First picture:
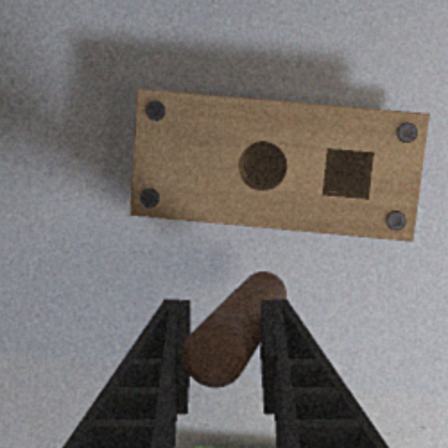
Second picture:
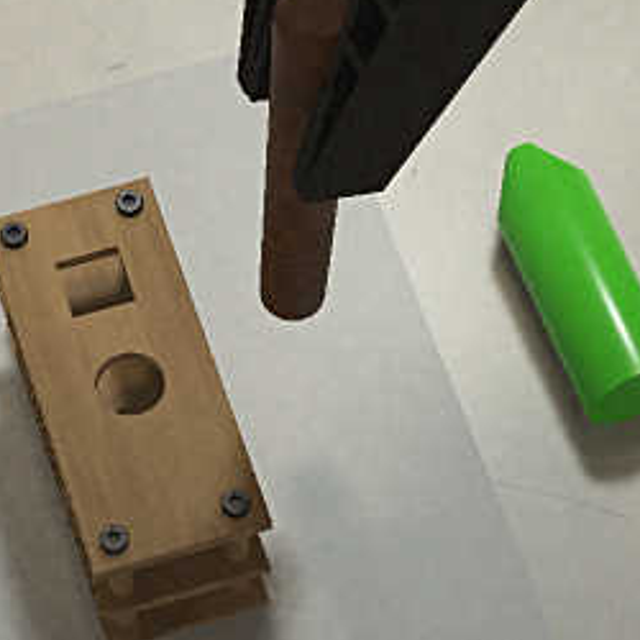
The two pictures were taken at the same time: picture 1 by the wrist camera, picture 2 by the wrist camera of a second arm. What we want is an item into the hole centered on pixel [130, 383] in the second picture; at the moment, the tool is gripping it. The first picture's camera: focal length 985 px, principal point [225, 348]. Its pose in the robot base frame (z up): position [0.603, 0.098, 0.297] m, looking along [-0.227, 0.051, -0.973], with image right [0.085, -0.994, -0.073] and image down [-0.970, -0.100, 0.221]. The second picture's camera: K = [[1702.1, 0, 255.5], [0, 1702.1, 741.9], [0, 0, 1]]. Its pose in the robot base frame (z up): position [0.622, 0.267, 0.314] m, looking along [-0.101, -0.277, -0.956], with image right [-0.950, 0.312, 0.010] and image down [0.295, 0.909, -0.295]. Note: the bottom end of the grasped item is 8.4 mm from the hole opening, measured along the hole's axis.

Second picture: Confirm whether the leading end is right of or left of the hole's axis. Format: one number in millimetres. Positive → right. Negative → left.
+31.2
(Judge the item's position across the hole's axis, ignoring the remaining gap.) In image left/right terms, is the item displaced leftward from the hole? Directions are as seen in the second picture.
No
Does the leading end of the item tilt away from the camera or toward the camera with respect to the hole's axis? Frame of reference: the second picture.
away
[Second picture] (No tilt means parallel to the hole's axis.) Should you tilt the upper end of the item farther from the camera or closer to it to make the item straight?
farther
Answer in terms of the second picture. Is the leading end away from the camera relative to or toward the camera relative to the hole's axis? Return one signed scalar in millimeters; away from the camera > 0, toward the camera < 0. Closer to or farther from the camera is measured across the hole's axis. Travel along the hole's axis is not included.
+13.2
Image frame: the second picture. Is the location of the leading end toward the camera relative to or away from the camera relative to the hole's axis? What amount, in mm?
away, 13.2 mm
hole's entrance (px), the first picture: [262, 166]
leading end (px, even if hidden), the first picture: [264, 293]
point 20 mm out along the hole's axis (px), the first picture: [259, 169]
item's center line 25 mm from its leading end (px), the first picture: [252, 307]
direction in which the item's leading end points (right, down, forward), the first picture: [0.15, -0.20, 0.97]
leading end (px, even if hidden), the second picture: [292, 295]
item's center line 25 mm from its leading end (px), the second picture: [298, 227]
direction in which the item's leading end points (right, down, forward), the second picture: [-0.02, 0.21, 0.98]
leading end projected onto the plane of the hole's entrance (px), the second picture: [290, 318]
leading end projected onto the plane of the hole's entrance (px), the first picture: [265, 288]
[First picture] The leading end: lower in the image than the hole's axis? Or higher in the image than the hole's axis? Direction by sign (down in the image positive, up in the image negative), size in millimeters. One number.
+33.8
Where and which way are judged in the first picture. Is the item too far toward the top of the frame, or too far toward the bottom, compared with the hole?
Too far toward the bottom
